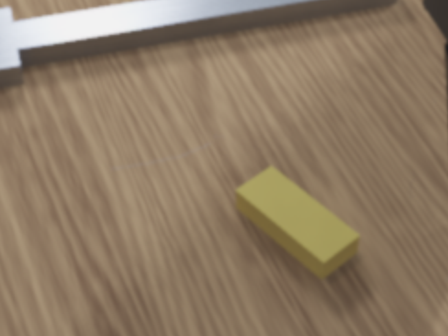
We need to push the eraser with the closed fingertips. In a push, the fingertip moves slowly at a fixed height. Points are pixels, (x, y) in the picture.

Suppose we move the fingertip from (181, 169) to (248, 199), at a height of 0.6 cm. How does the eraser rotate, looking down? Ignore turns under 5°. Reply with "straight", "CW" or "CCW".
straight
